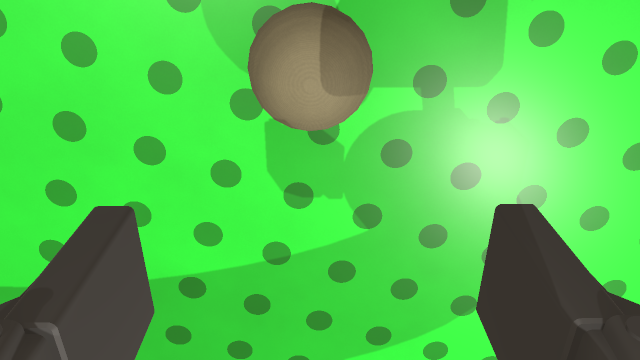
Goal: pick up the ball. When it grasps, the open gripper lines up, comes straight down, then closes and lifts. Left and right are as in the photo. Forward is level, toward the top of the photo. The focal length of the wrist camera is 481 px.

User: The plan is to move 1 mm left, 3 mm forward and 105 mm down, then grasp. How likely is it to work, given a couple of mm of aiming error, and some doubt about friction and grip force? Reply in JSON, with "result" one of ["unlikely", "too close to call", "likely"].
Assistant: {"result": "unlikely"}

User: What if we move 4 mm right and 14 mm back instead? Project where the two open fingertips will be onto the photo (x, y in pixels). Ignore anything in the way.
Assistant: [174, 316] and [491, 313]

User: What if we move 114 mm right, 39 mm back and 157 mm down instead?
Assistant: [467, 141] and [593, 141]

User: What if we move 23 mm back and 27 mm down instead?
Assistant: [191, 271] and [439, 270]

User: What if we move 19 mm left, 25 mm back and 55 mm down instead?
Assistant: [153, 222] and [360, 220]

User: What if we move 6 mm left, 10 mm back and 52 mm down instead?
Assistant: [186, 184] and [407, 183]

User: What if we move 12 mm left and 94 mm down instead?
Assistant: [192, 109] and [372, 108]
